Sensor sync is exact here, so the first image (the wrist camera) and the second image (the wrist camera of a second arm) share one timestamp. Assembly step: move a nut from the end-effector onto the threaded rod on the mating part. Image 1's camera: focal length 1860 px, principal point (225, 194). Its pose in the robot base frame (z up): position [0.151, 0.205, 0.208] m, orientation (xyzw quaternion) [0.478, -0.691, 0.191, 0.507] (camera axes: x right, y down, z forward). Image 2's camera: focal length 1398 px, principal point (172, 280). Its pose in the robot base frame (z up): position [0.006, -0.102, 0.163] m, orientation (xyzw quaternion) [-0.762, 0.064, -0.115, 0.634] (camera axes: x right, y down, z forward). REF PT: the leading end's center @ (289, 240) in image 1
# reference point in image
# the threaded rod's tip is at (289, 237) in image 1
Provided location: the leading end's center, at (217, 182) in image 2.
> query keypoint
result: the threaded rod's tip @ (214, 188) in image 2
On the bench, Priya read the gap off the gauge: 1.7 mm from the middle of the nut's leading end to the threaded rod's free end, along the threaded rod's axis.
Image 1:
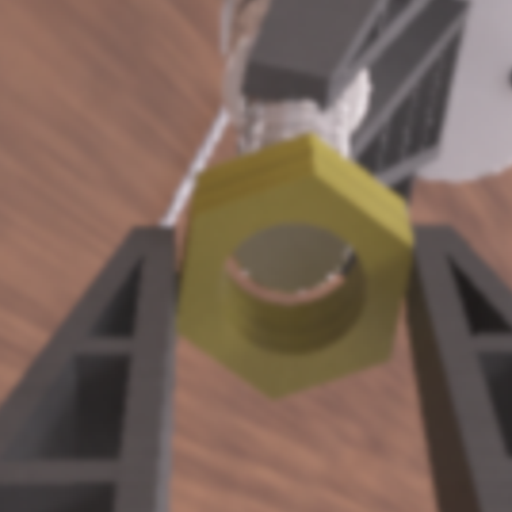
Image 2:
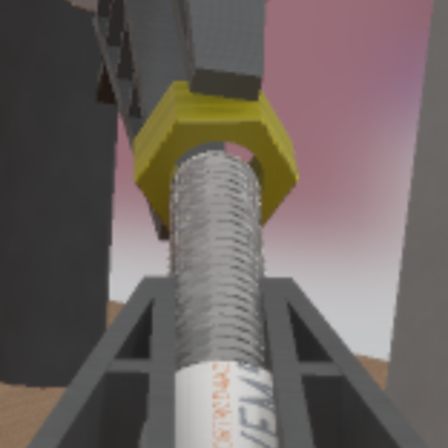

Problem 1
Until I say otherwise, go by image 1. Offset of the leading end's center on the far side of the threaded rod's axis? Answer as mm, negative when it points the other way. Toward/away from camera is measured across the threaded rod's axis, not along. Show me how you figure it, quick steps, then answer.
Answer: Image 1: leading end at (289, 240), threaded rod at (289, 237)
Image 2: leading end at (217, 182), threaded rod at (214, 188)
Let g be the gap along the axis, d the offset away from image 1's camera, and s the offset to the right in image 1
s ≈ 0.0 mm
In image 1 it looks 0.3 mm out along the axis: 0.37 g + 0.93 d = 0.3
In image 2 it looks 0.8 mm out along the axis: 0.52 g + 0.16 d + 0.84 s = 0.8
Solving: g = 1.6 mm, d = -0.3 mm
Answer: -0.3
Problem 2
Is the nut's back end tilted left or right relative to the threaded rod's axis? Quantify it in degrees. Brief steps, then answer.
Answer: Leading end at (289, 240)
10 mm back along its center line: (293, 289)
If it were straight, that would be at (288, 283)
The difference has a component of 5.3 px right
At about 11.56 px/mm, that's 5.3 / 11.56 = 0.5 mm
Its back end leans asin(0.5 / 10) = 3° that way, so its leading end points left
Answer: Right, 3°
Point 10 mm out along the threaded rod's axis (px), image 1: (288, 279)
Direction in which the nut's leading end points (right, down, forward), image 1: [0.00, -0.40, 0.92]
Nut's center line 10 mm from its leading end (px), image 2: (212, 141)
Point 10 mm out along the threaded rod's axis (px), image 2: (213, 150)
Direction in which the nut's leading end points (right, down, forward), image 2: [0.04, 0.62, -0.79]
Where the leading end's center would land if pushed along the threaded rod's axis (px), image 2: (217, 188)
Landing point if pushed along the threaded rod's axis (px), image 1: (289, 233)
